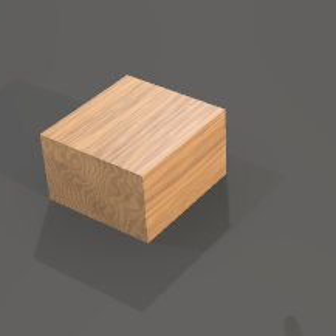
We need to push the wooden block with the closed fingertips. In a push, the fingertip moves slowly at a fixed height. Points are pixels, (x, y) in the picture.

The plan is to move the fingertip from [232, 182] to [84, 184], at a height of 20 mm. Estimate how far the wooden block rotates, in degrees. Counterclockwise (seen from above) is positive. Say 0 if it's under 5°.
-42
